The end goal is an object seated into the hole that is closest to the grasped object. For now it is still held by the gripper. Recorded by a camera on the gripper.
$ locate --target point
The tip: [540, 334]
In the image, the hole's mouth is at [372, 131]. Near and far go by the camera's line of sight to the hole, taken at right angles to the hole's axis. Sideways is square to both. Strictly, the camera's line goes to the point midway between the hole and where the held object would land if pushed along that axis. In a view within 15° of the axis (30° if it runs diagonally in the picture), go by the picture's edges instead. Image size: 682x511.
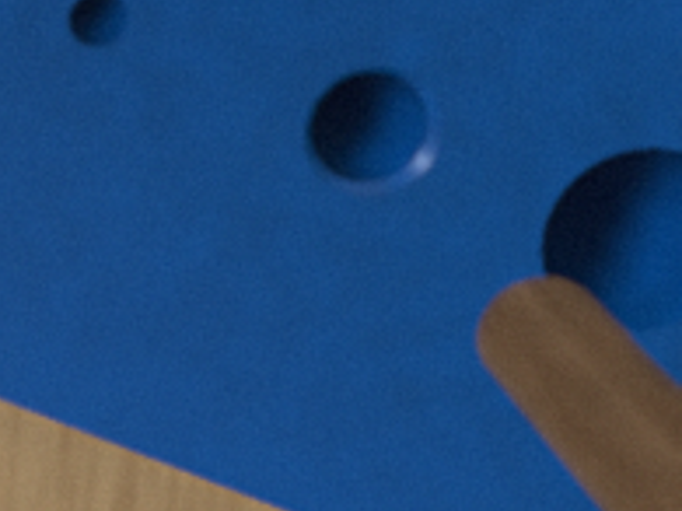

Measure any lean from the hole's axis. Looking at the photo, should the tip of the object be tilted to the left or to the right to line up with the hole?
To the left.
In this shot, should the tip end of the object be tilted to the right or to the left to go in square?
It should be tilted to the left.
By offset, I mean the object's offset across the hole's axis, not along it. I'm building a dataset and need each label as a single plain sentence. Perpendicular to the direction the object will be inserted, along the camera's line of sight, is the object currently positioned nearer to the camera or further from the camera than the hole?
It is positioned nearer to the camera.
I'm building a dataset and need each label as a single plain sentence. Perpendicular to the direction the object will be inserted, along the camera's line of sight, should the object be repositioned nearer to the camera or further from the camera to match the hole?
It should be repositioned further from the camera.
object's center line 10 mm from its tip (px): [633, 439]
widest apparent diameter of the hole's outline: 121 px
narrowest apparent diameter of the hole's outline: 109 px
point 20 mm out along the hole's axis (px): [514, 271]
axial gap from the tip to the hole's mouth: 28.3 mm
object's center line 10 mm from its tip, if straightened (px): [642, 439]
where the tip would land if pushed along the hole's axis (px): [334, 122]
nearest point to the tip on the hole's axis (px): [589, 345]
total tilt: 2.5°
